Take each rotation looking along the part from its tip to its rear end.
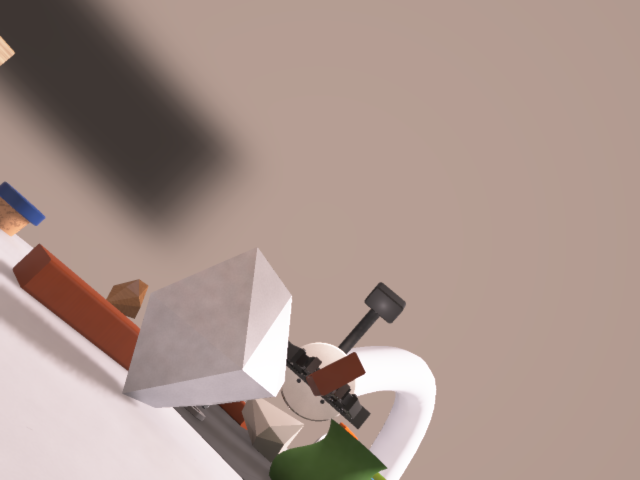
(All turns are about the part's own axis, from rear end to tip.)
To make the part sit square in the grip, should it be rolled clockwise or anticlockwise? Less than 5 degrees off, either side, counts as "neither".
Anticlockwise

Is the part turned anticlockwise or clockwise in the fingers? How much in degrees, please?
23 degrees clockwise
